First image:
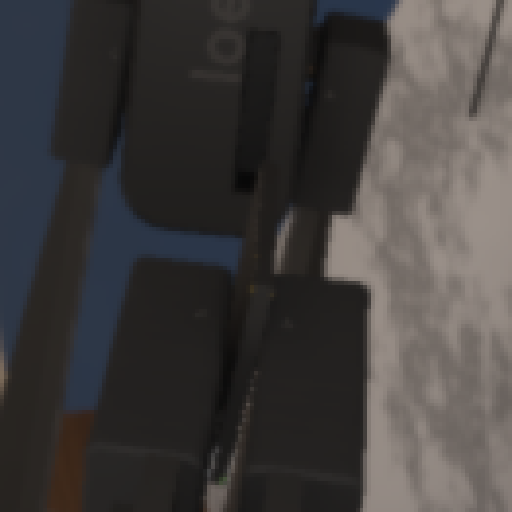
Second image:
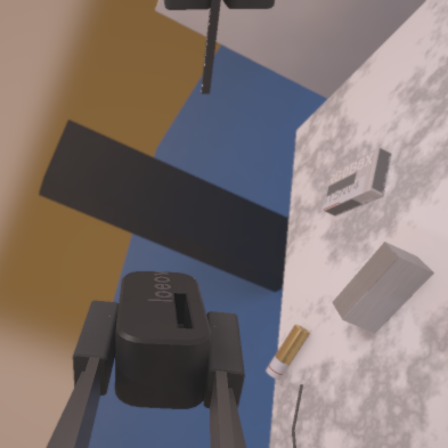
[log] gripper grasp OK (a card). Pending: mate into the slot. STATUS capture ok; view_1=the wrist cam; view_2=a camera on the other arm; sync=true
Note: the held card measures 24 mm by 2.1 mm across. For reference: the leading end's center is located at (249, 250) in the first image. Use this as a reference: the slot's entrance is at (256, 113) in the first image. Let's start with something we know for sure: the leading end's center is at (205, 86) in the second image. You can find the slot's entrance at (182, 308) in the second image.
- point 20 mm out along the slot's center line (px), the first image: (252, 143)
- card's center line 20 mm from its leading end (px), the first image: (244, 331)
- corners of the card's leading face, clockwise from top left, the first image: (262, 159), (279, 163), (238, 337), (221, 333)
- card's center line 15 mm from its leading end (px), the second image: (212, 23)
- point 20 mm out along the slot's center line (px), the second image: (187, 251)
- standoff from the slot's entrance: 68 mm
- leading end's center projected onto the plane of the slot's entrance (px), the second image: (186, 310)
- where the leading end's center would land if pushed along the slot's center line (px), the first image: (261, 124)

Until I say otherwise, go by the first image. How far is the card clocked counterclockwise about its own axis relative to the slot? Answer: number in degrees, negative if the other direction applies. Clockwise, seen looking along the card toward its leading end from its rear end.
-6

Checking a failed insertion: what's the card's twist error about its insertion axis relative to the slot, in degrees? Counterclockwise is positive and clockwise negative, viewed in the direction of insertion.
-6°

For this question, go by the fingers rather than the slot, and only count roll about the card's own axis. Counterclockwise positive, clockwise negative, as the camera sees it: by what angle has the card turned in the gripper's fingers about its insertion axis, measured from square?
-6°

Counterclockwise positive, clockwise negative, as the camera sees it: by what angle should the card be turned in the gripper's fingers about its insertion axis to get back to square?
6°

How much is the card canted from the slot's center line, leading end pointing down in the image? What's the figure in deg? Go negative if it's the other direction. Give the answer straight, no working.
-9

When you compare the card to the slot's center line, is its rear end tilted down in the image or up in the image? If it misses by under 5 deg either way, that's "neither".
down

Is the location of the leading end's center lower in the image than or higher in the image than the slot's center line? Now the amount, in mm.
2 mm lower

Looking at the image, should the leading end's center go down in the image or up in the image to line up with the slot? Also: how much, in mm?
2 mm up

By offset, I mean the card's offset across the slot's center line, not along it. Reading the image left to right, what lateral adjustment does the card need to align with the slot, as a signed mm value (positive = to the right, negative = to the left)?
-1 mm

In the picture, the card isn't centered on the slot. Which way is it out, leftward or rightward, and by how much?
Rightward, 1 mm

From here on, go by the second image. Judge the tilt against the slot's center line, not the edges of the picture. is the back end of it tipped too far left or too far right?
right

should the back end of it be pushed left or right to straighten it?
left
